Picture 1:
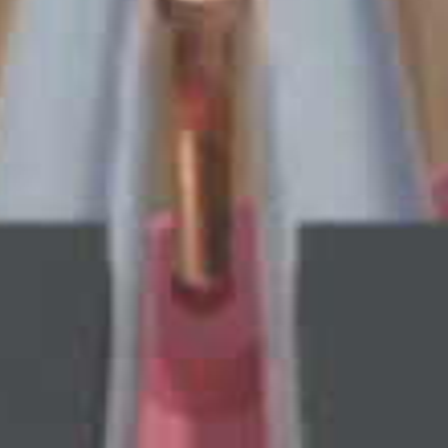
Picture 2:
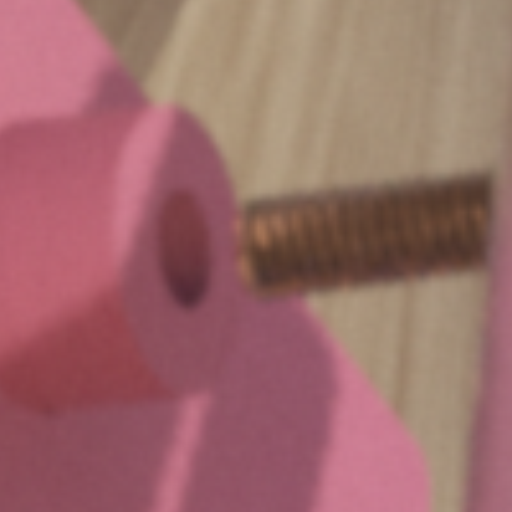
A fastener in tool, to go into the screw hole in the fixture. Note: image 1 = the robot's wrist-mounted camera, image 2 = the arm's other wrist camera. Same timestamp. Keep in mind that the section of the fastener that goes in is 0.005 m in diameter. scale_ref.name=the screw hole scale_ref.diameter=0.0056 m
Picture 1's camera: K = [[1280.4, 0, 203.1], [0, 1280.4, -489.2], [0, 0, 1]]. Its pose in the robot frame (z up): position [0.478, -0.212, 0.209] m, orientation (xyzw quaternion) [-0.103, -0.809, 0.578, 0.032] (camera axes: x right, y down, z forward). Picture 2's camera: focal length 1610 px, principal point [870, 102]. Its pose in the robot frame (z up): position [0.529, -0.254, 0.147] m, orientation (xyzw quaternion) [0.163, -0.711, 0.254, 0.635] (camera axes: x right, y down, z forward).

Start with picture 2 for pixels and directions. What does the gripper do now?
It's lined up and straight, so slide it straight in.
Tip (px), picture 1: [203, 261]
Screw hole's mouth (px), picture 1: [202, 285]
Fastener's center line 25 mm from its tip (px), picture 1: [203, 13]
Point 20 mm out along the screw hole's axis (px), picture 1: [203, 98]
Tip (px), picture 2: [254, 250]
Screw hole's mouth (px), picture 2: [185, 248]
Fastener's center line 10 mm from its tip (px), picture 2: [470, 221]
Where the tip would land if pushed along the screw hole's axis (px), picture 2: [183, 258]
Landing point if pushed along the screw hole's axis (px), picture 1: [203, 291]
